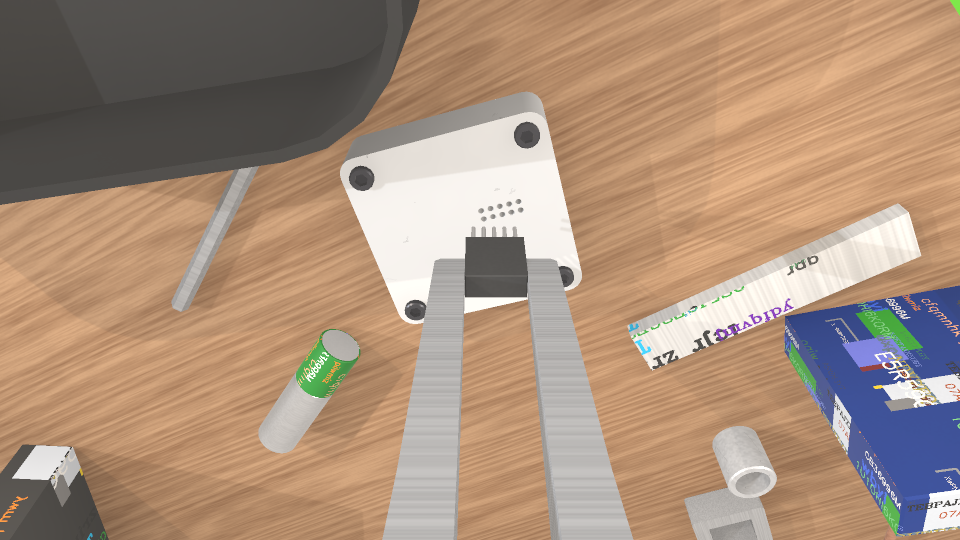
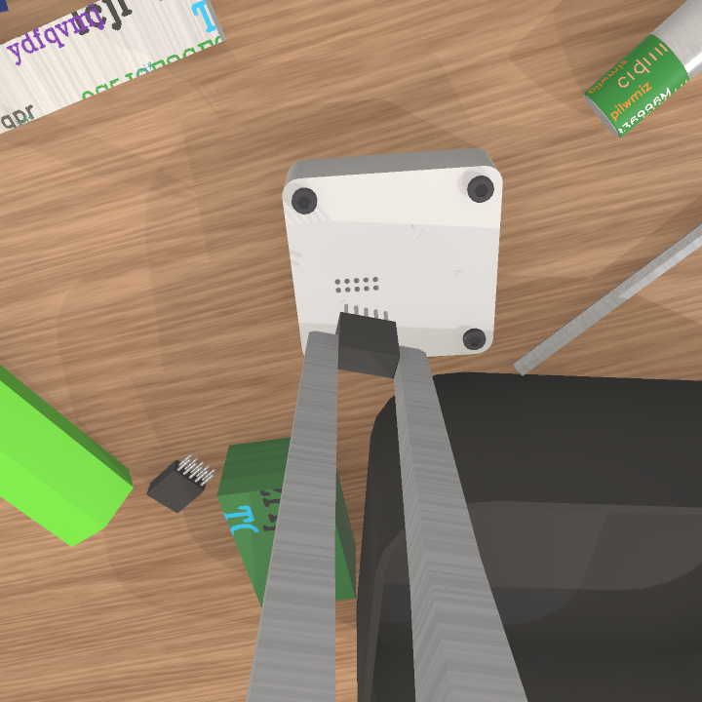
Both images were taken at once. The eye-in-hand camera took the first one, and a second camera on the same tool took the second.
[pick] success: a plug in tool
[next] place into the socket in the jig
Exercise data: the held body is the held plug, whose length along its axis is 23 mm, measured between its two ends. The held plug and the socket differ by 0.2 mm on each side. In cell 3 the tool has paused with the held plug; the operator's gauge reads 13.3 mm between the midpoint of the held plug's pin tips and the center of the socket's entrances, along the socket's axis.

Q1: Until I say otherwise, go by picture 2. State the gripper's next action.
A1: Roll the plug 16 degrees counterclockwise, as seen from its rear end. Move the plug 2 mm left and 1 mm towards the camera. Then slide it straight in.
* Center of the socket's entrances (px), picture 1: (501, 210)
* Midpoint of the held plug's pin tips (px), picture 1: (493, 232)
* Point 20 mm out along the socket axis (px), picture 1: (503, 249)
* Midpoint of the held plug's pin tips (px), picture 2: (364, 313)
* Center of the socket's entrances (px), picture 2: (356, 285)
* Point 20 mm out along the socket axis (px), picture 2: (357, 322)
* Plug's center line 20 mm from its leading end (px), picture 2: (366, 355)
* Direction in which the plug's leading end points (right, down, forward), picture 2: [0.00, -0.53, 0.85]
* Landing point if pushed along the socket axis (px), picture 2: (364, 289)
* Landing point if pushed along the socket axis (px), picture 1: (493, 207)
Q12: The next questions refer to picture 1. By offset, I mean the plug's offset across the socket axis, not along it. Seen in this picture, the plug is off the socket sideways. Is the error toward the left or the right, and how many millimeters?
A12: Toward the left, 2 mm
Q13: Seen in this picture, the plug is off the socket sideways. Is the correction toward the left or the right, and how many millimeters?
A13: Toward the right, 2 mm
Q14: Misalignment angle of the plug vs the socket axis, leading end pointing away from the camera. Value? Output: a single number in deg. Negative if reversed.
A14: -1
